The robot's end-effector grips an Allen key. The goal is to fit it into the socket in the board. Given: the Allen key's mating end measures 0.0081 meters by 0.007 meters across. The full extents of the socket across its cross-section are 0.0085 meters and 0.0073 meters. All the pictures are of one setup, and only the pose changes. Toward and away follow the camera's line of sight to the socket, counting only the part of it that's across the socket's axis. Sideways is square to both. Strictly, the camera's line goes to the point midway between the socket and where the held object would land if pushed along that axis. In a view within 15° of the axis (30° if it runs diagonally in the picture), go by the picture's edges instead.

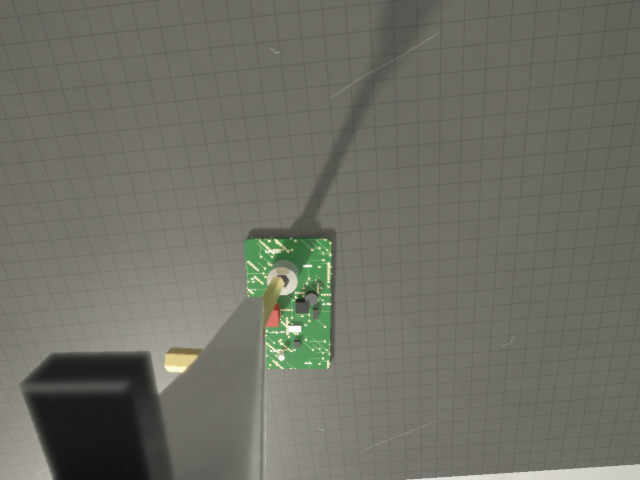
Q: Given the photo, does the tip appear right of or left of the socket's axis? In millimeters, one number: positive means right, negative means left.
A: -2
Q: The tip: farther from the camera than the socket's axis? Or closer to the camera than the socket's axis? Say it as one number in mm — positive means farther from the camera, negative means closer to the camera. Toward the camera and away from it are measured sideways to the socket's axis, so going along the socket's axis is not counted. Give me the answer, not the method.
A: 0
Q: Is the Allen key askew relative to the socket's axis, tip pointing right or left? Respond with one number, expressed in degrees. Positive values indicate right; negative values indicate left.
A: 5
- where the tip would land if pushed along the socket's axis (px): (277, 280)
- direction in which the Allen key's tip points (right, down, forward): [0.08, -0.28, 0.96]
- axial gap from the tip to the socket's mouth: 3 mm

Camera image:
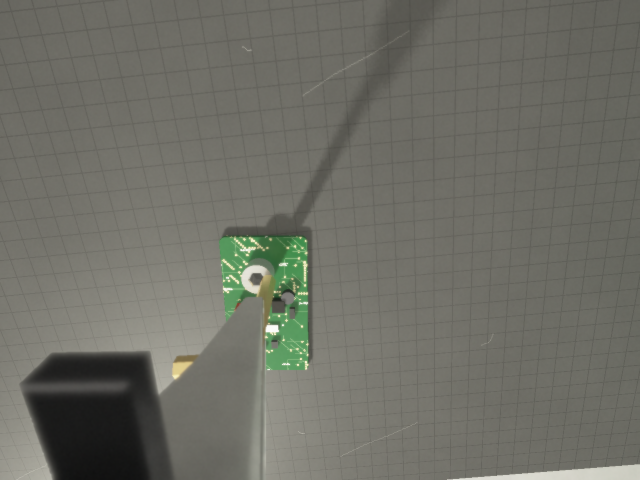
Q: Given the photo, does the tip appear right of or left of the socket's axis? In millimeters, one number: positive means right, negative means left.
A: 6
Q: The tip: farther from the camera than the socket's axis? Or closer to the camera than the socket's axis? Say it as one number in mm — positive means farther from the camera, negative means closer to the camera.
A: -2
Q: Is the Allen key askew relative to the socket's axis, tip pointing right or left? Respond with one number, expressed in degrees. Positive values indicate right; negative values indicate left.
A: -1
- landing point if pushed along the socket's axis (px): (268, 279)
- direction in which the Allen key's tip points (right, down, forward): [-0.03, -0.30, 0.95]
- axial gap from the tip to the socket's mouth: 2 mm

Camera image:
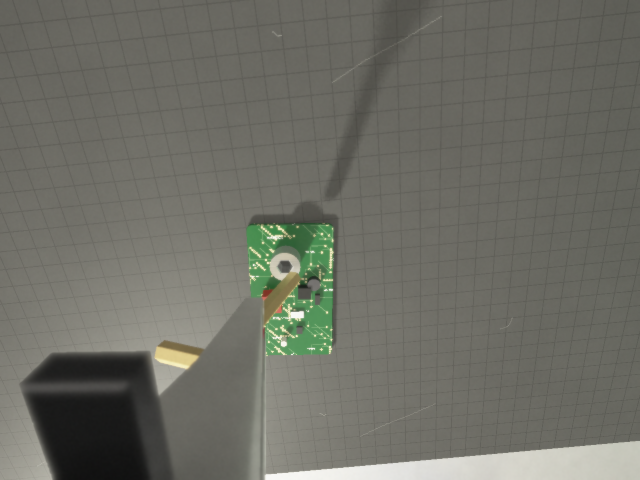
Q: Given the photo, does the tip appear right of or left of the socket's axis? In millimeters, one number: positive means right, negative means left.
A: 6
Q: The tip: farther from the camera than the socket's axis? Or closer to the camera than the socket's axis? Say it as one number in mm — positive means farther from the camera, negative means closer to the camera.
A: 1
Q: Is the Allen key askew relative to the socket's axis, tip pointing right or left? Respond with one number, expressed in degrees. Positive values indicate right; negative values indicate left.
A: 19
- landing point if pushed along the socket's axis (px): (294, 270)
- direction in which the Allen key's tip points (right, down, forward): [0.31, -0.34, 0.89]
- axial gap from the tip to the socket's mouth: 8 mm

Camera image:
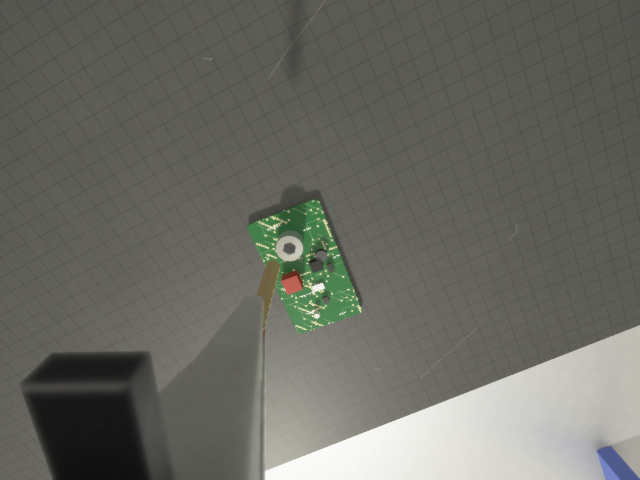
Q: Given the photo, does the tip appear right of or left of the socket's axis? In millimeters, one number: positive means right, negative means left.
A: -7
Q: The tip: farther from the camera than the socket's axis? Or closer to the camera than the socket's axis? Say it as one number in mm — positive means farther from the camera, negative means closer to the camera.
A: -2
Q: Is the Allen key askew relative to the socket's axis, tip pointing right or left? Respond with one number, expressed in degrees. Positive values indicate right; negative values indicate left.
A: 2
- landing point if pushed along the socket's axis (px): (278, 243)
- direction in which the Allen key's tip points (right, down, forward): [0.04, -0.46, 0.88]
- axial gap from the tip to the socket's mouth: 33 mm

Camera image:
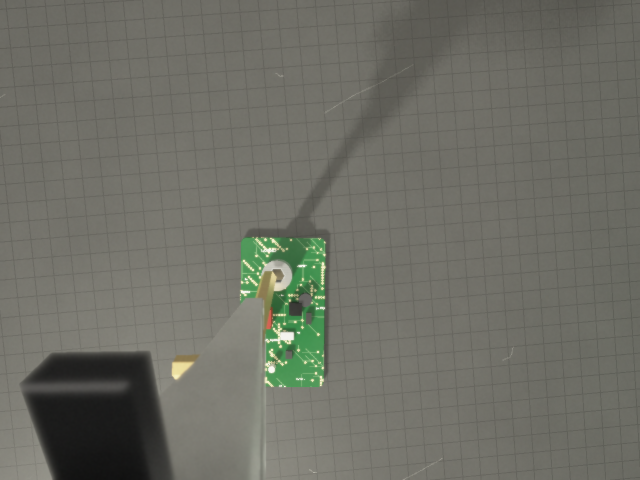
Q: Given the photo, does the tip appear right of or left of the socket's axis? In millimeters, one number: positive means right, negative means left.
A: -4
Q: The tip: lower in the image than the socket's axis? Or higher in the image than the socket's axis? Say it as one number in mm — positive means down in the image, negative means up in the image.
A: 0
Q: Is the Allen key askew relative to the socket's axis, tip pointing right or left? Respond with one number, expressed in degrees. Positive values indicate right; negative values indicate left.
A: 0
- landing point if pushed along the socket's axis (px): (270, 275)
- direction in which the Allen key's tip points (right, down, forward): [-0.02, -0.35, 0.94]
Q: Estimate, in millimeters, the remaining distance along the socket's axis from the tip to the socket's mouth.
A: Unclear when looking along the axis: roughly 0 to 22 mm. A side view would settle it.

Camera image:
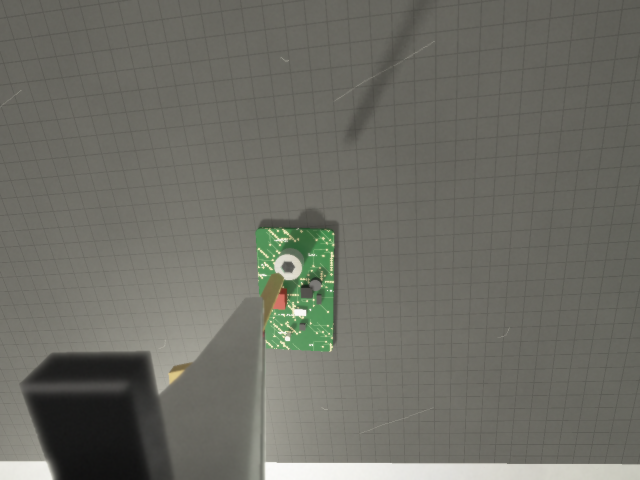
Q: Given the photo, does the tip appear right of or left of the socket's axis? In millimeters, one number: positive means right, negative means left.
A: -3
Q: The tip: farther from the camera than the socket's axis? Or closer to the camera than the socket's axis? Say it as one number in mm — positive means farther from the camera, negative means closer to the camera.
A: -3
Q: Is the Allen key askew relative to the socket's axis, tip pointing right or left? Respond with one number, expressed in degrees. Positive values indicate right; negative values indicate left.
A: 0
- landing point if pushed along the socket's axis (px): (285, 261)
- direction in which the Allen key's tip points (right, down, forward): [0.08, -0.33, 0.94]
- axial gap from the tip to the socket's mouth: 25 mm

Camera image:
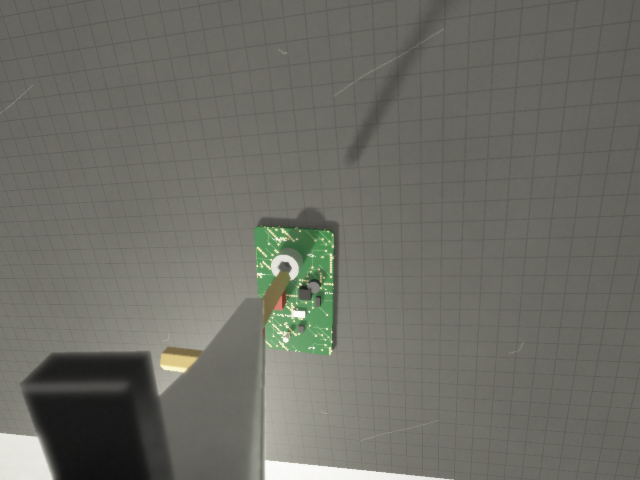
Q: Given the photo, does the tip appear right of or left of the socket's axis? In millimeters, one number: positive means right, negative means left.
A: 5
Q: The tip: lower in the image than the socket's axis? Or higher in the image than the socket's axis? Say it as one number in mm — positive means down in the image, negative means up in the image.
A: -3
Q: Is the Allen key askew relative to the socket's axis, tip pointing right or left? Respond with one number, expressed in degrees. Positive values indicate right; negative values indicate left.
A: -1
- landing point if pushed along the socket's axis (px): (292, 263)
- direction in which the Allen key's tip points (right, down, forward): [0.17, -0.35, 0.92]
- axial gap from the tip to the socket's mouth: 18 mm
